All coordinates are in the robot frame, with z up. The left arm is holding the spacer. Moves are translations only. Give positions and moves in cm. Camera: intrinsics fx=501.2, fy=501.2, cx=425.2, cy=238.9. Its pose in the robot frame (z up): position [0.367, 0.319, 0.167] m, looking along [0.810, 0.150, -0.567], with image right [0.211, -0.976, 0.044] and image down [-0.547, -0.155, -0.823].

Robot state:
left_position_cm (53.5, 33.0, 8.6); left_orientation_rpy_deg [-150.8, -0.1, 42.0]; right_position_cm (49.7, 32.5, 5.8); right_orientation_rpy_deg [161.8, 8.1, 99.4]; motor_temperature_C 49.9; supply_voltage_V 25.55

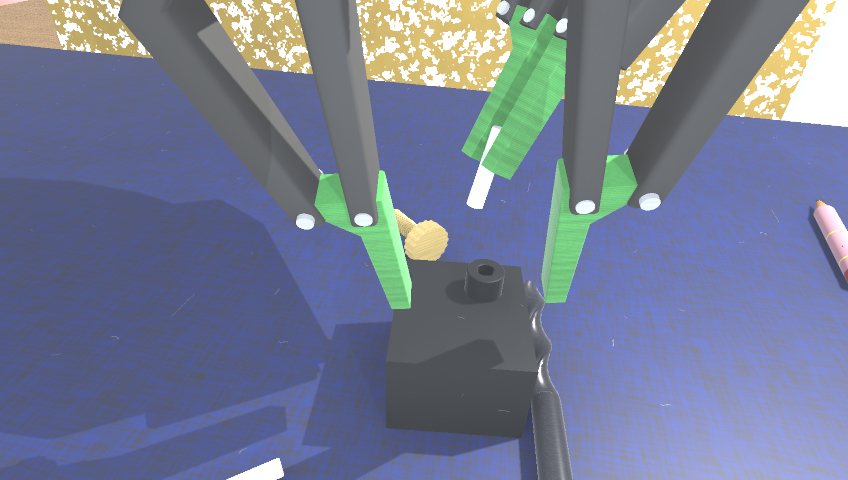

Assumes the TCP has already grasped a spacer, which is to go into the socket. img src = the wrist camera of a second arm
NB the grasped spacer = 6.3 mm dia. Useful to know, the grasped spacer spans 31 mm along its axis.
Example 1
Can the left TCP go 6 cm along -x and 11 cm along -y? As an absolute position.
(47.5, 22.0, 8.6)
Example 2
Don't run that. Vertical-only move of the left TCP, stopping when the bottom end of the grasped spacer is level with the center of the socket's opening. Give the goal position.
(53.5, 33.0, 6.4)
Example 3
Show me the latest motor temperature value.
49.9 C
